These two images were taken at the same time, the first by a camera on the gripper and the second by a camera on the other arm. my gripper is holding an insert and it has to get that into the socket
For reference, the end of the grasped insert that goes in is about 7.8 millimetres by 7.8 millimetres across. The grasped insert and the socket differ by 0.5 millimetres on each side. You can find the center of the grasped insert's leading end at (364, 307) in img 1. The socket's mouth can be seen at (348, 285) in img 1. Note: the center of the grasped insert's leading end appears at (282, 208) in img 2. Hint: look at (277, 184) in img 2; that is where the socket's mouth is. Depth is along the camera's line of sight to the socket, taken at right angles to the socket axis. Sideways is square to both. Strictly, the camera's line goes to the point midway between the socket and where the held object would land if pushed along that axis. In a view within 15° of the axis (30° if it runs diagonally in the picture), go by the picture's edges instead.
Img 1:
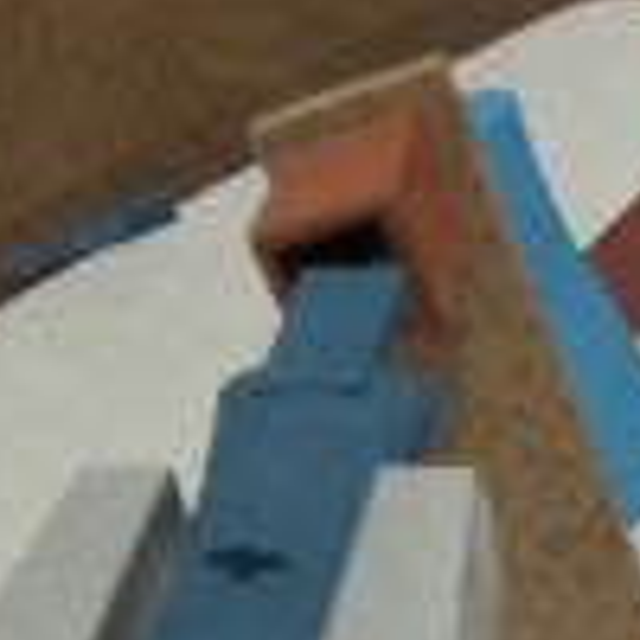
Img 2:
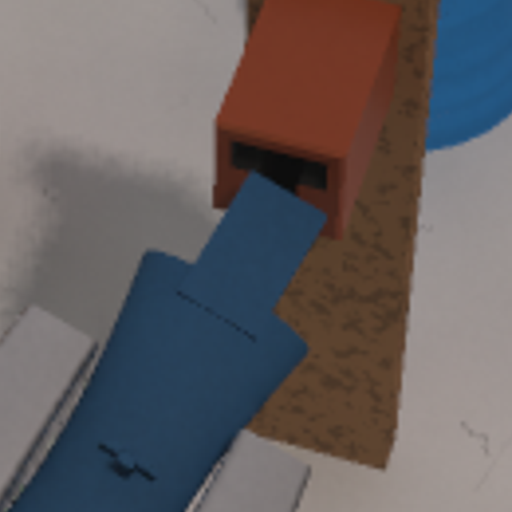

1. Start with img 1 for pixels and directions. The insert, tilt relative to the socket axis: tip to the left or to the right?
Right

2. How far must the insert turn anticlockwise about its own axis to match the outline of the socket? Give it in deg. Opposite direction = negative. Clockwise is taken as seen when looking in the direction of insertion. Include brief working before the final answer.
Across its tip, its midline runs from (315, 307) to (415, 307)
Matched to the socket, that would run from (319, 317) to (411, 297)
So it's rolled about 15° clockwise
Final answer: 15

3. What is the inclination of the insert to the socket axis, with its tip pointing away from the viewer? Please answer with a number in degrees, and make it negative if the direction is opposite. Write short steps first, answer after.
Tip at (364, 307)
30 mm back along its center line: (253, 618)
If it were straight, that would be at (302, 529)
The difference has a component of 109.4 px away from the viewer
At about 13.62 px/mm, that's 109.4 / 13.62 = 8.0 mm
Its back end leans asin(8.0 / 30) = 15° that way, so its tip points toward the viewer
Final answer: -15

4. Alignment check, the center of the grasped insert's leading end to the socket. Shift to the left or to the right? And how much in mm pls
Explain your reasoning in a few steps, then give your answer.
Tip at (364, 307), socket at (348, 285)
Gap along the axis ≈ 1.2 mm
Pushed straight in, it lands at (366, 300)
Its miss has a component of 22.5 px to the right
Scale that way ≈ 13.32 px/mm
Offset = 22.5 / 13.32 = 1.7 mm
Final answer: 1.7 mm left

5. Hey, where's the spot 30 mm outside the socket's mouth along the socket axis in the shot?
(281, 500)

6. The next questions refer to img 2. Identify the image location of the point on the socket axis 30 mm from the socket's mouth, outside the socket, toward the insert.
(172, 457)

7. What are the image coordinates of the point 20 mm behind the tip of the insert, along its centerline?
(171, 392)

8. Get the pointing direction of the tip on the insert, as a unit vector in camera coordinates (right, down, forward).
[0.50, -0.72, 0.49]

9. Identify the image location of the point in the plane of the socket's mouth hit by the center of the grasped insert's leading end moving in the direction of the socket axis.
(286, 198)

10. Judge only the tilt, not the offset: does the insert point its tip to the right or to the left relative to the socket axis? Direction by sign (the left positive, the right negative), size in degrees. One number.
-9

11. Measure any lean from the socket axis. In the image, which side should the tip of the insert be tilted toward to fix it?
Left
